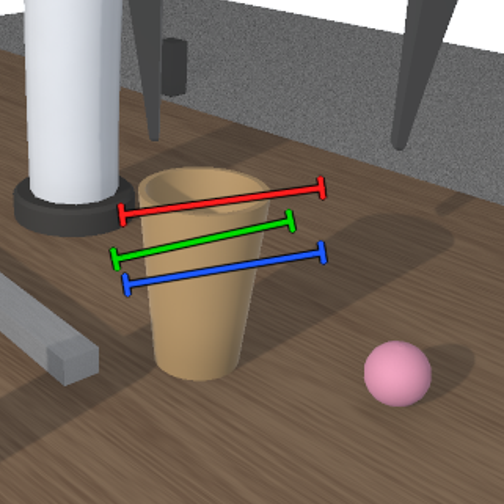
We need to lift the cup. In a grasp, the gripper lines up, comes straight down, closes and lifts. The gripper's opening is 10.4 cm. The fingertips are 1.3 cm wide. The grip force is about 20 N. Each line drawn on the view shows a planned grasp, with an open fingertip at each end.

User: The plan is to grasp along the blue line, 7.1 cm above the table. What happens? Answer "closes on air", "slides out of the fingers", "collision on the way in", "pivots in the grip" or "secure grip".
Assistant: slides out of the fingers
